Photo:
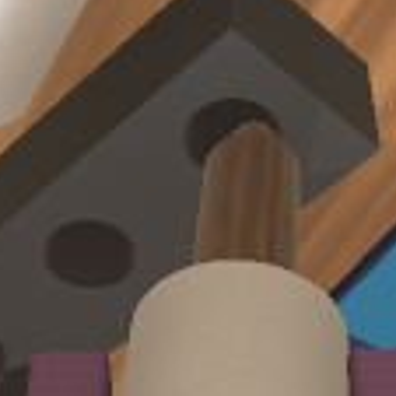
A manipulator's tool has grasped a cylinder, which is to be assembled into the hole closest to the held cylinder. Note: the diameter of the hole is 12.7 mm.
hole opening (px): (233,138)
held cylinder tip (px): (255,136)
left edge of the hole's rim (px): (183,139)
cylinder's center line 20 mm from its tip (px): (246,242)
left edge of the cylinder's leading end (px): (236,136)
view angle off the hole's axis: 38.1 degrees
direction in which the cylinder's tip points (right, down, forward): [0.05, -0.64, 0.76]
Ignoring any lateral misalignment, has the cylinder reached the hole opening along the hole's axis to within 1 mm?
yes
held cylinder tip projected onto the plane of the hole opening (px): (255,134)
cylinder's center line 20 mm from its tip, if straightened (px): (259,242)
